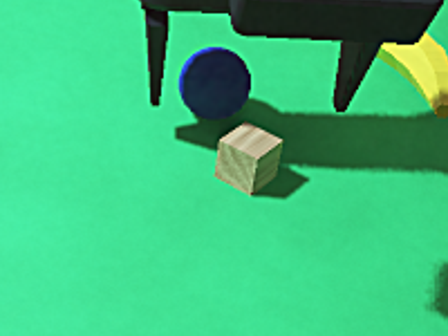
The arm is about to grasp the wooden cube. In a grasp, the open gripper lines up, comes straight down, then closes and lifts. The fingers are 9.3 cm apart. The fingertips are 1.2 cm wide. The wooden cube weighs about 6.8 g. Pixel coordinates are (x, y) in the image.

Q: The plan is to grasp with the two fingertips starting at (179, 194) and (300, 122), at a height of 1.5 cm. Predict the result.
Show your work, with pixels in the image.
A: Way in: clear.
The fingers overlap it by 0.7 cm from their tips.
Width at the pads: 2.2 cm
Once gripped, the pads press on it head-on.
Weight: about 6.8 g
Center of mass: (248, 158), 0.0 cm horizontally from the middle of where it's gripped
The pads can hold that.
Answer: It's held firmly, and lifts cleanly.
